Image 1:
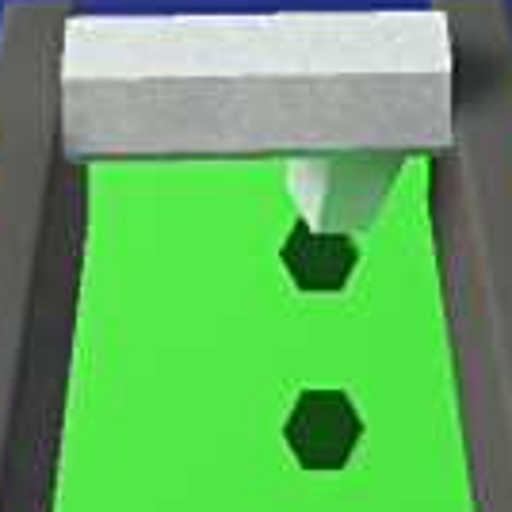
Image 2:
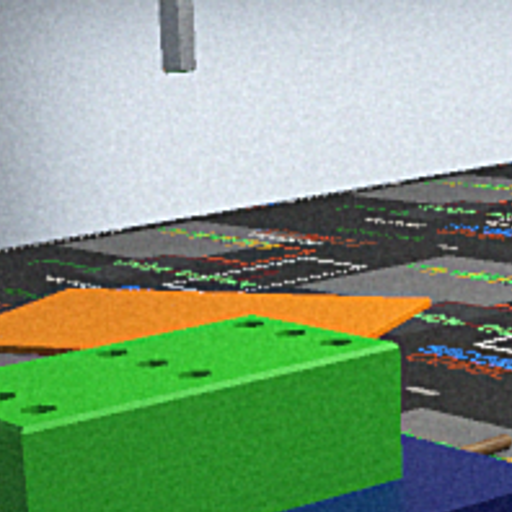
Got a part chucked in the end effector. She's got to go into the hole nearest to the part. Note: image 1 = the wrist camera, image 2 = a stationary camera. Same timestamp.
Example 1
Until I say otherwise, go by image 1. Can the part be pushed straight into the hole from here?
Yes. It's lined up and straight, so push it straight in.

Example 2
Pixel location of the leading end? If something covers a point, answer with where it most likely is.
(340,184)

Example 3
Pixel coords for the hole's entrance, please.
(320,253)

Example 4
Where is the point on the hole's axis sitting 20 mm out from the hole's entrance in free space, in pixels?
(324,239)

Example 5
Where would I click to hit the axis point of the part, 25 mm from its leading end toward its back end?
(351,146)

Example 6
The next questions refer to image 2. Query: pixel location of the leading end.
(179,71)

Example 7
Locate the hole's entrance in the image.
(194,374)

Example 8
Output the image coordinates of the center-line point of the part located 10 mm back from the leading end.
(177,30)

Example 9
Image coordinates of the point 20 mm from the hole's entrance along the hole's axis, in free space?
(190,299)

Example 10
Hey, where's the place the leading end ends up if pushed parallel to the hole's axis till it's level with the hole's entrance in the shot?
(195,374)

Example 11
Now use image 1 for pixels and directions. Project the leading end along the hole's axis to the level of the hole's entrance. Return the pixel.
(317,253)
